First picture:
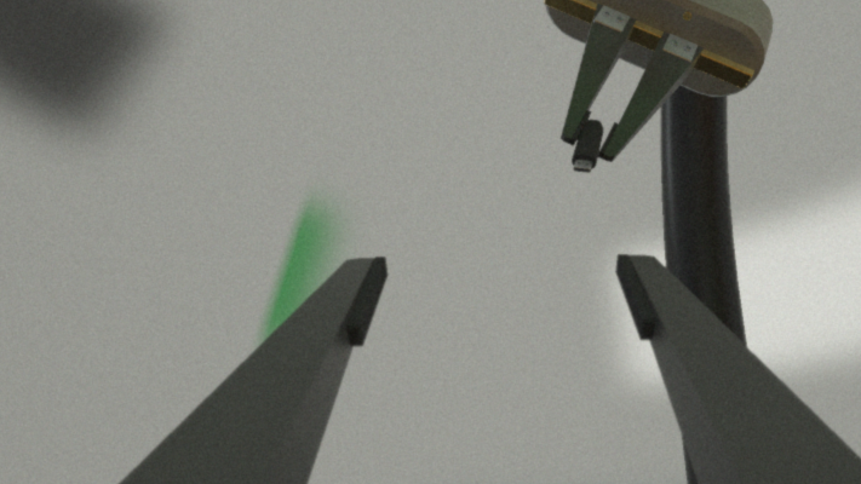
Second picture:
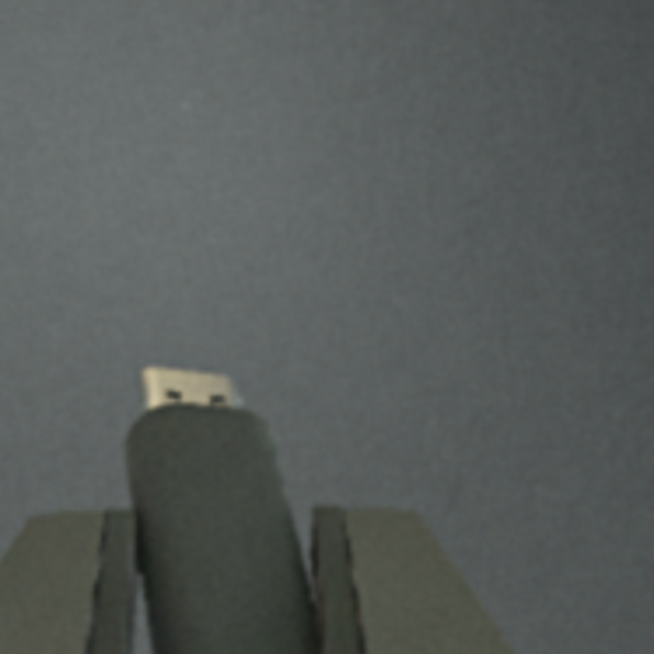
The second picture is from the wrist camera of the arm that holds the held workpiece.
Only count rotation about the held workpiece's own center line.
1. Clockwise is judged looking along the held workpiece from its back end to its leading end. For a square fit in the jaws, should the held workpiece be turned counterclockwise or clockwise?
Counterclockwise
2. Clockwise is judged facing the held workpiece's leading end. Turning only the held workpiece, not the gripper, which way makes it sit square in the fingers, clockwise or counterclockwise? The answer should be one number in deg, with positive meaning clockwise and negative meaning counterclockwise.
16
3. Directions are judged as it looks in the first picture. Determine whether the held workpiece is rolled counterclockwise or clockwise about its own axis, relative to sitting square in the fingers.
Counterclockwise
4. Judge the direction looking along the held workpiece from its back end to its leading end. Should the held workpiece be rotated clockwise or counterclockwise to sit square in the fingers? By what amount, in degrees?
16° counterclockwise
